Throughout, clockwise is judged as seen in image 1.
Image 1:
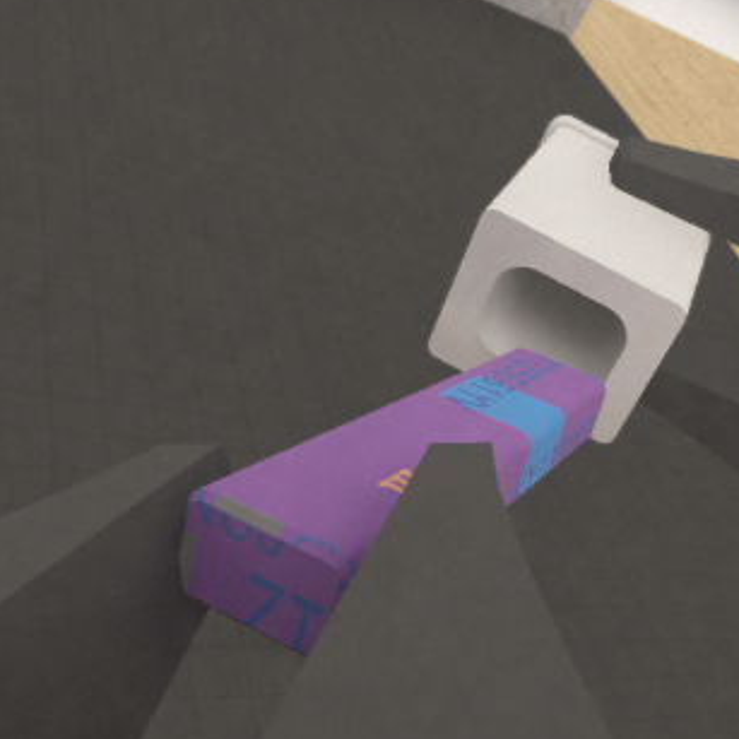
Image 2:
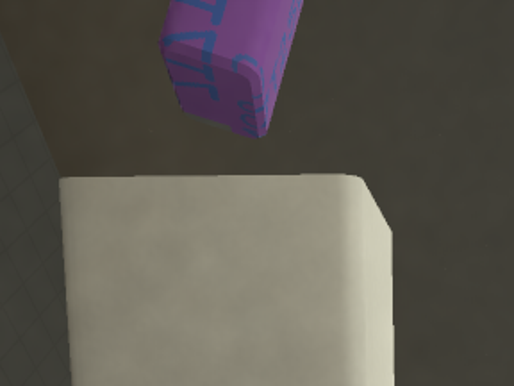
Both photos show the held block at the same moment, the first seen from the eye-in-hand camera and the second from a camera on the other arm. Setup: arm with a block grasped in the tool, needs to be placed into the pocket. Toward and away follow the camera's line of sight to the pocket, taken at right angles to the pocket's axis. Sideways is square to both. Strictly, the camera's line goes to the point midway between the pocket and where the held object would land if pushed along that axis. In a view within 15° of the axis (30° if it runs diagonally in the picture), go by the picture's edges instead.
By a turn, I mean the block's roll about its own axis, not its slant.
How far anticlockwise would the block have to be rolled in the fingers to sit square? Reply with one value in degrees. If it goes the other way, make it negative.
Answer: 20

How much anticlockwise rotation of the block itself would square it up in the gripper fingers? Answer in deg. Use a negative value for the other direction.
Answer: 20
